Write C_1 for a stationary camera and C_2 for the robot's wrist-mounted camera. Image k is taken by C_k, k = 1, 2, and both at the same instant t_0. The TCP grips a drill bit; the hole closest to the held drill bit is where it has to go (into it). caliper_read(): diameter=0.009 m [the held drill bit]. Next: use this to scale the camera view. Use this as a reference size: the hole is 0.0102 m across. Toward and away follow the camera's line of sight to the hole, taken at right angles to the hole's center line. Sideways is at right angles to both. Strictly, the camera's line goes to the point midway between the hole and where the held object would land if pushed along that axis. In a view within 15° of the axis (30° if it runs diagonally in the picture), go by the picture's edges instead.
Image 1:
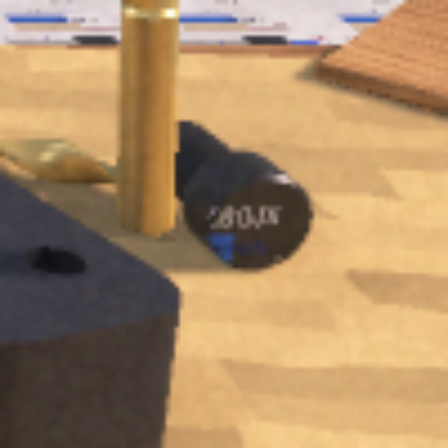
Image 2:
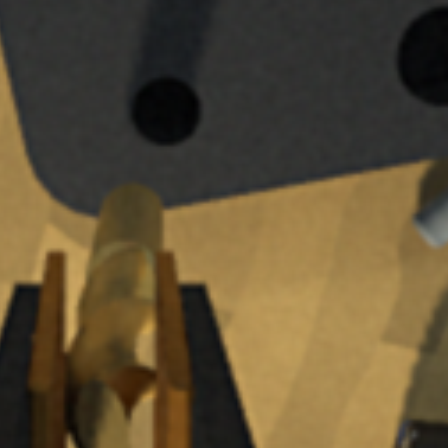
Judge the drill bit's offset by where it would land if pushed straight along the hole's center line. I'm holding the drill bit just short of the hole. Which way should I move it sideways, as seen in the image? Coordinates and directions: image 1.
Left.

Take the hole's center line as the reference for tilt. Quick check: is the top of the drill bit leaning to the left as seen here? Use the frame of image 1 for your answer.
Yes.
